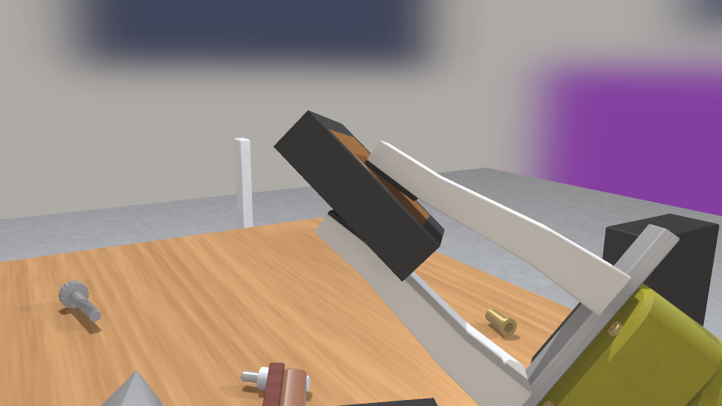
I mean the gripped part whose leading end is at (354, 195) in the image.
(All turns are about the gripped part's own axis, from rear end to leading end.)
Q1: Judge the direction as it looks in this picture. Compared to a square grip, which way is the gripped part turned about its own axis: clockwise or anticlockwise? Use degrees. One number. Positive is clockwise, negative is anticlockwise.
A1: 9

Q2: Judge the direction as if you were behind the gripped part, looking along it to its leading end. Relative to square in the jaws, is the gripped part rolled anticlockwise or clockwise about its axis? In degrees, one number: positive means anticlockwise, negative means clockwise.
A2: 9
